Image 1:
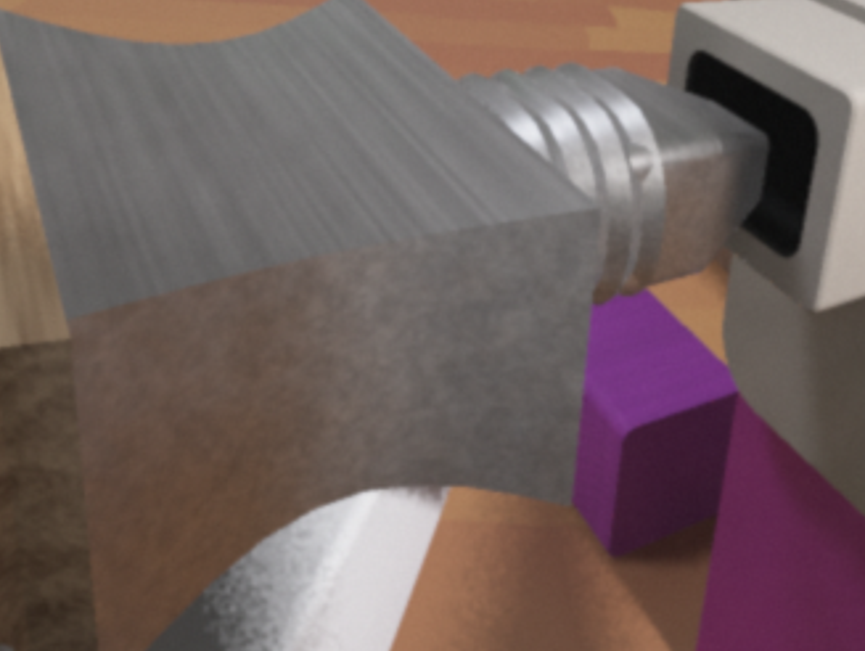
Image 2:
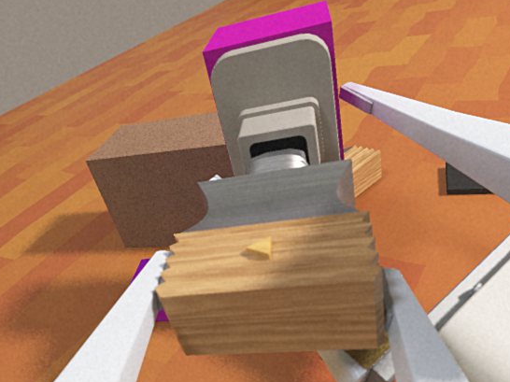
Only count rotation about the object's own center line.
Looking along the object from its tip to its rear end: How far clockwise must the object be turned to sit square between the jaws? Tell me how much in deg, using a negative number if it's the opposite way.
-13

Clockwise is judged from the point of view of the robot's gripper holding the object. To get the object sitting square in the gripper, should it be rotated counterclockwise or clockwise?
Clockwise
